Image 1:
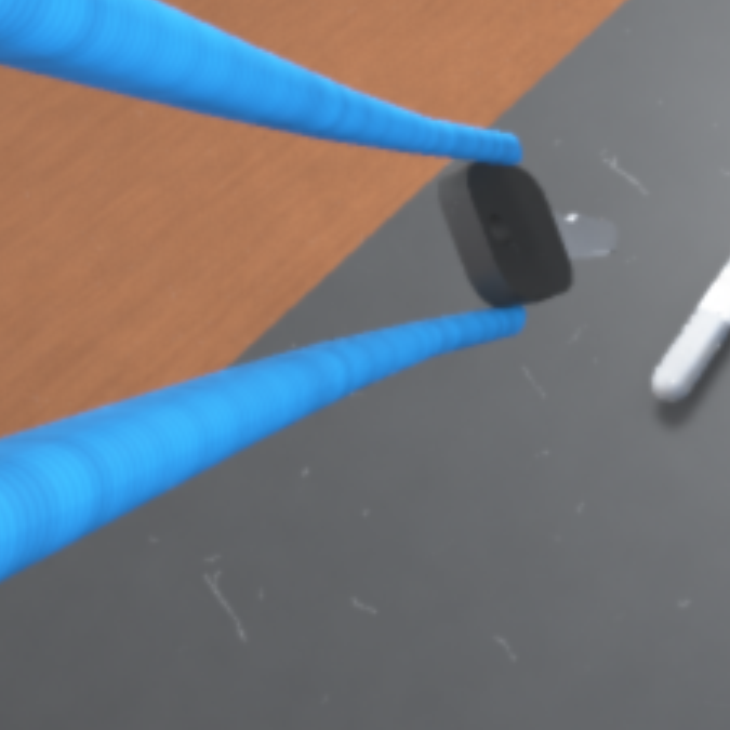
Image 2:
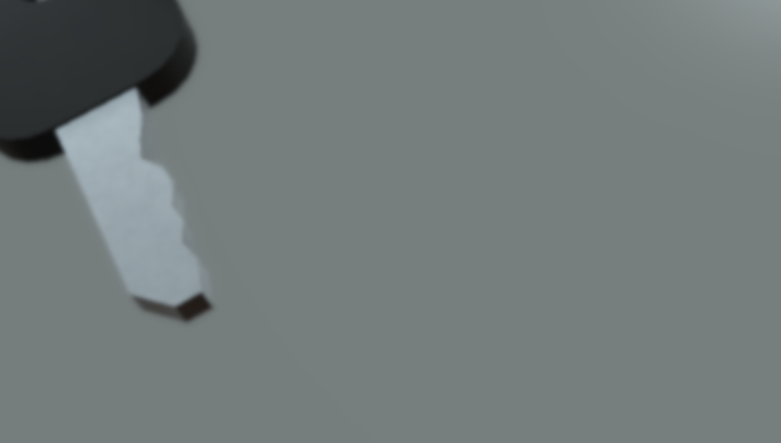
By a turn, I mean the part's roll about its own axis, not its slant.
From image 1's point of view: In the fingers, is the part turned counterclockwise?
yes

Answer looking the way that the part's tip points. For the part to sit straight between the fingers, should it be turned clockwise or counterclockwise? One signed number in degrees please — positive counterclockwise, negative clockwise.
-19

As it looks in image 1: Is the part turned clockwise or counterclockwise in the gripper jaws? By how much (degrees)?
counterclockwise, 19°
